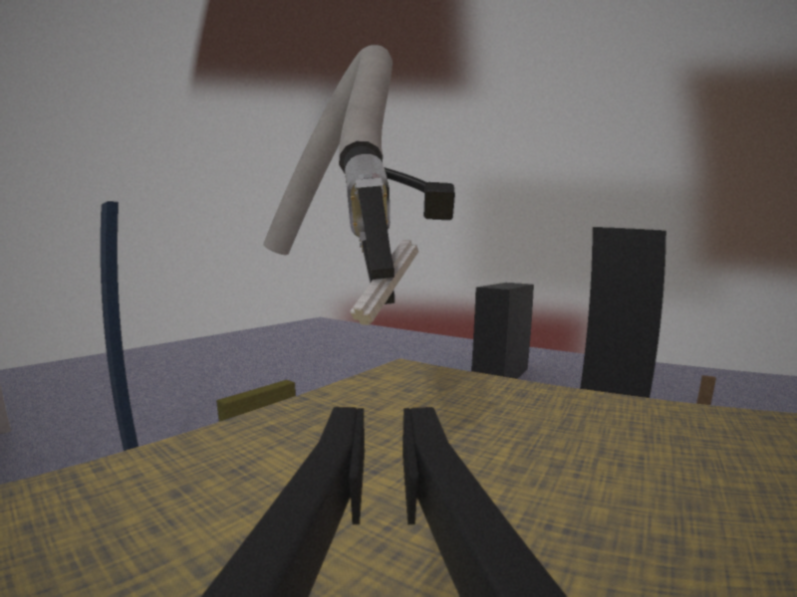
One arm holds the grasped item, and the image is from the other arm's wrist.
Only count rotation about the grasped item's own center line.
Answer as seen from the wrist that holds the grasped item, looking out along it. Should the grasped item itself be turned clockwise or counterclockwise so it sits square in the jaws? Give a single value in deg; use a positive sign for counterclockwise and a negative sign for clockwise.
16

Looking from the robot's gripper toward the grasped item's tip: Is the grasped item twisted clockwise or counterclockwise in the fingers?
clockwise
